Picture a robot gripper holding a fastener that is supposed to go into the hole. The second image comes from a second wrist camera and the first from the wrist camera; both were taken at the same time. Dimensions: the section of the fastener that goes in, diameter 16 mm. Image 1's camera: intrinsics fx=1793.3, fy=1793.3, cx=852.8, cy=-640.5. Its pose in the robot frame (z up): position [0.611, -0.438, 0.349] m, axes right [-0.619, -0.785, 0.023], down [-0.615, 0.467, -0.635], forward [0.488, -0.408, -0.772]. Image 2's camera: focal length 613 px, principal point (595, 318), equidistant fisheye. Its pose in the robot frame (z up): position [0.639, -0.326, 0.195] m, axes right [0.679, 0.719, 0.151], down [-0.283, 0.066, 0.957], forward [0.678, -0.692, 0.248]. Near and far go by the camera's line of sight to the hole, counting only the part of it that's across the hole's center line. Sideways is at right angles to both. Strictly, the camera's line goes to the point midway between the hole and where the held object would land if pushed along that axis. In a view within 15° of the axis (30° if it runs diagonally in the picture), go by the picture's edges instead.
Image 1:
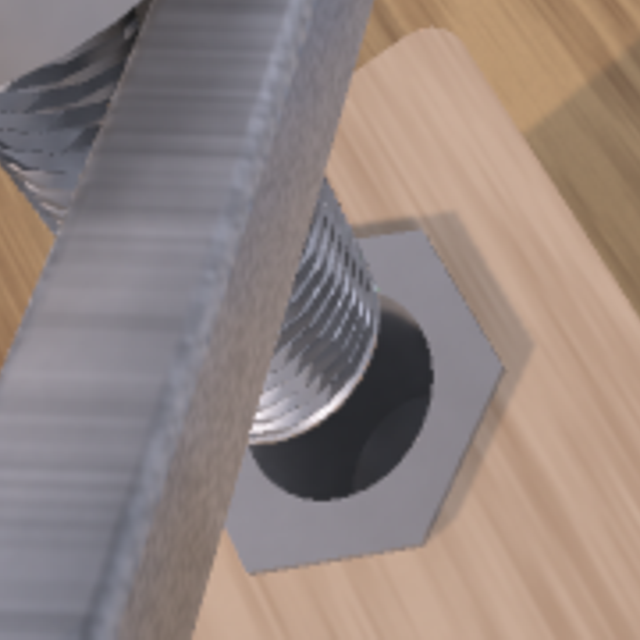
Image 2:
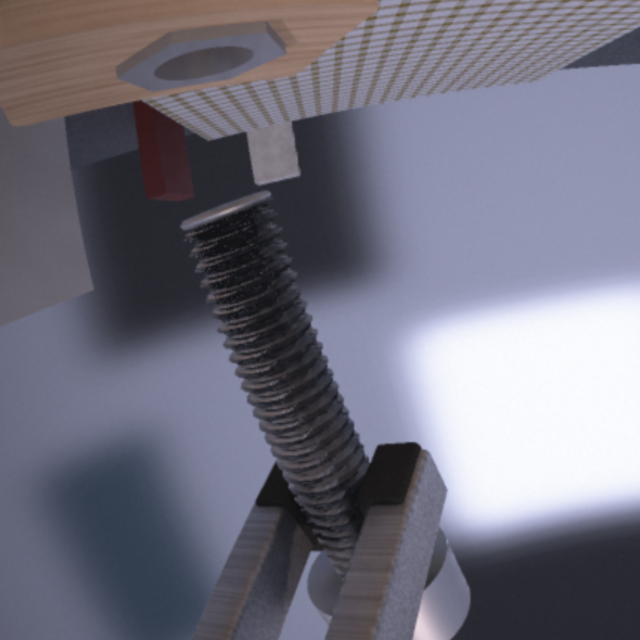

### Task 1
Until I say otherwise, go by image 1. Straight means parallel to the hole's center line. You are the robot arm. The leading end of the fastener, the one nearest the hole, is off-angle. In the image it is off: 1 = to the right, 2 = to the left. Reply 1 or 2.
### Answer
1
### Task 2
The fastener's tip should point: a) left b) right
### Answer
a
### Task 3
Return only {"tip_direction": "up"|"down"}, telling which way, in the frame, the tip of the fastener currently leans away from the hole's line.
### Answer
{"tip_direction": "down"}
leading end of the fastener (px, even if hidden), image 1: (281, 336)
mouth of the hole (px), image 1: (339, 391)
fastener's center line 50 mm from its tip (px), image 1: (93, 30)
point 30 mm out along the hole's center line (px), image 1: (260, 316)
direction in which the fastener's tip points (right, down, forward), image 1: [0.01, 0.74, 0.68]
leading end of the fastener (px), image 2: (224, 205)
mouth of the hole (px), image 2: (203, 64)
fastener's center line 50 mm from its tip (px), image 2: (330, 475)
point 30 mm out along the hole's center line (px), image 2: (233, 250)
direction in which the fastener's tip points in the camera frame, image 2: [-0.19, -0.91, -0.37]
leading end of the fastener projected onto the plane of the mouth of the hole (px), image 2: (203, 64)
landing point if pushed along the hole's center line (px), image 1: (339, 392)
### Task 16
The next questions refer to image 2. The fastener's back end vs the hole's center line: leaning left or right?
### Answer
right
